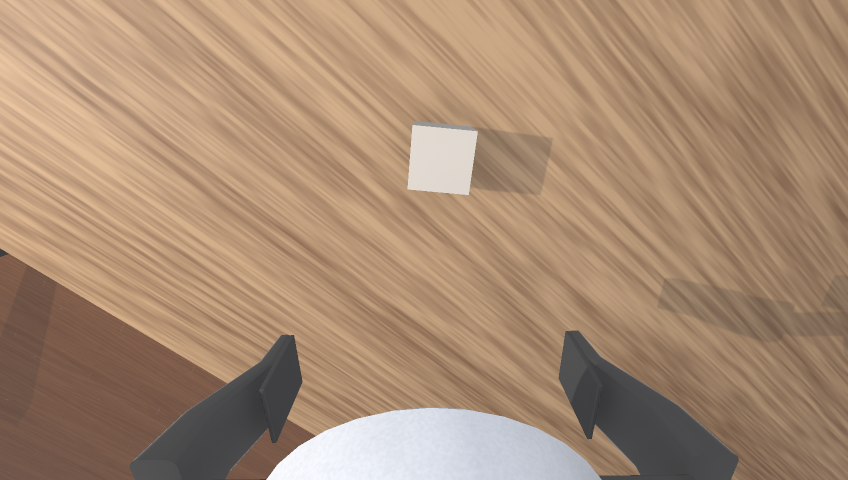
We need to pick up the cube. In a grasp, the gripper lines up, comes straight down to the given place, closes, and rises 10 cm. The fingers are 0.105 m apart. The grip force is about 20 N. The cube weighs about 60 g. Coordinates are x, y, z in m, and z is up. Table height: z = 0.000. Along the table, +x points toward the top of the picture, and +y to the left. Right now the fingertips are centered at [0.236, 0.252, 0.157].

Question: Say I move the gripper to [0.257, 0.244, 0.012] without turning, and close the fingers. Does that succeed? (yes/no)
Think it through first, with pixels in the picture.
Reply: Open fingertips: [368, 206] and [508, 203]
Their height above the table: 0.012 m
Way in: clear.
Between the pads: nothing. They close 0.003 m to the side of it.
Answer: no

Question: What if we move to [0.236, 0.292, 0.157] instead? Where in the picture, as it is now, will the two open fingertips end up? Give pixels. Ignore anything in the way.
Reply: [201, 358] and [463, 354]

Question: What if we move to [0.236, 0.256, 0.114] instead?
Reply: [319, 302] and [525, 298]

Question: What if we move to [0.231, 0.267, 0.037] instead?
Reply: [333, 250] and [481, 248]

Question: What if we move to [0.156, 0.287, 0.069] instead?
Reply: [304, 365] and [452, 363]

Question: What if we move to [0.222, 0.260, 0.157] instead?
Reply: [284, 386] and [537, 382]

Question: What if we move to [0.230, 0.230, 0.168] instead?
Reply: [351, 391] and [629, 387]

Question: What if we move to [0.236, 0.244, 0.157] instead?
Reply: [318, 359] and [582, 355]

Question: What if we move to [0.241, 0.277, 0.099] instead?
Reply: [287, 280] and [480, 277]
